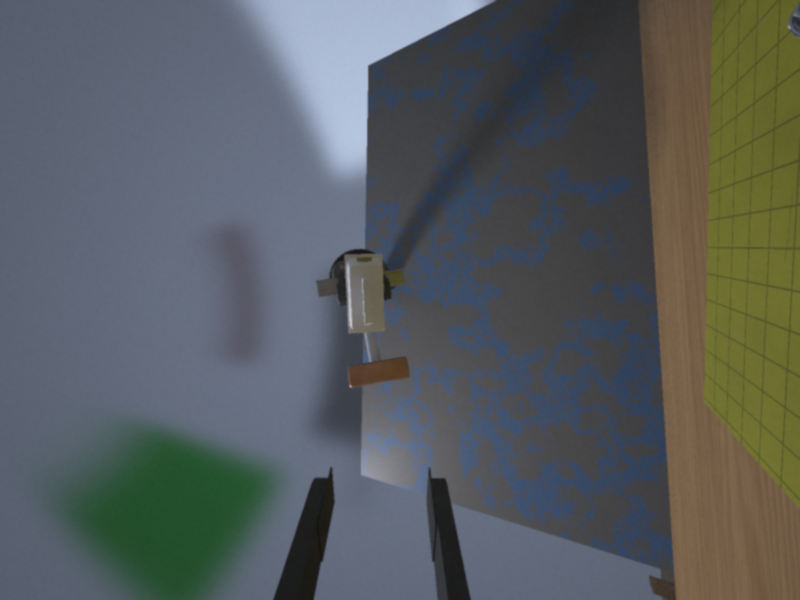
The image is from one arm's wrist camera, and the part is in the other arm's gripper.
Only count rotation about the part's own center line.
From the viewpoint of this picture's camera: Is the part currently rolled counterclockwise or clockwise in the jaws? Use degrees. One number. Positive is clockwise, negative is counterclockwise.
+6
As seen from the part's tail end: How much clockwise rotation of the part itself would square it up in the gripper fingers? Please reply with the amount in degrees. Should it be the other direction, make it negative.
+6
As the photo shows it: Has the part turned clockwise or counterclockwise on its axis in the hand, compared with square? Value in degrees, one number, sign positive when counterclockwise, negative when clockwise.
-6
